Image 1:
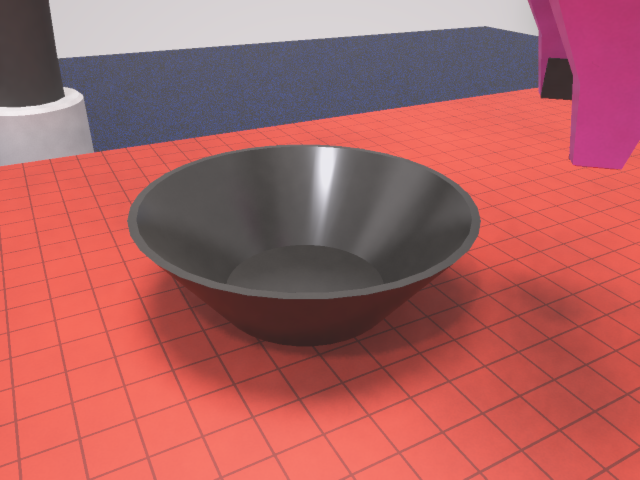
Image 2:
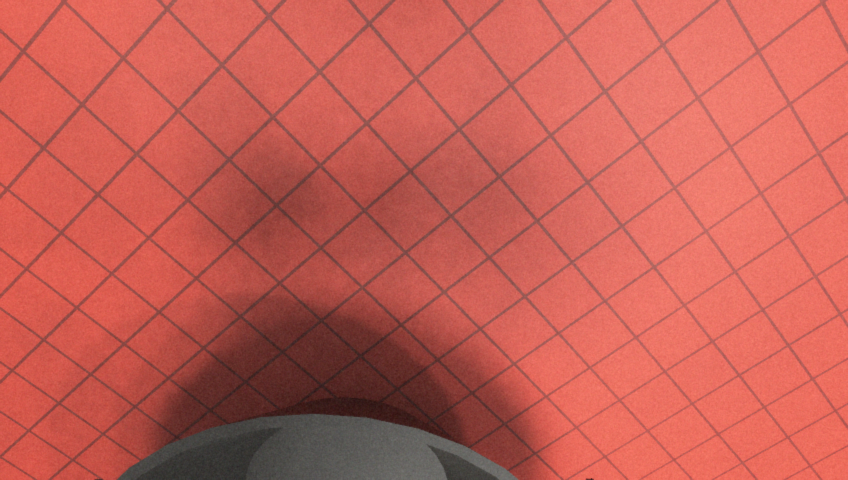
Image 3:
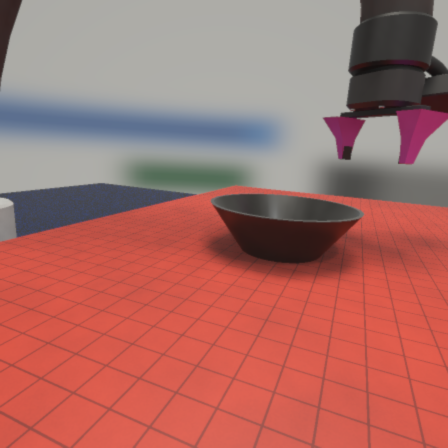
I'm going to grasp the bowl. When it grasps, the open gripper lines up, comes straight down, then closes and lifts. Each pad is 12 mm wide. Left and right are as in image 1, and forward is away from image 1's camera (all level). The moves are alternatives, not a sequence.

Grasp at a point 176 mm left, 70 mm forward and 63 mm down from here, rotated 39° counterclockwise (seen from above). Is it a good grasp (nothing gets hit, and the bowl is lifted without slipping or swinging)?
No

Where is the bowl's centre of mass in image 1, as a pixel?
(305, 254)

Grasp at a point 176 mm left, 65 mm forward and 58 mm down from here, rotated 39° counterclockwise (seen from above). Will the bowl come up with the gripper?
No.

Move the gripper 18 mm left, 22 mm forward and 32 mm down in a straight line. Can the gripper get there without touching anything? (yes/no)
yes
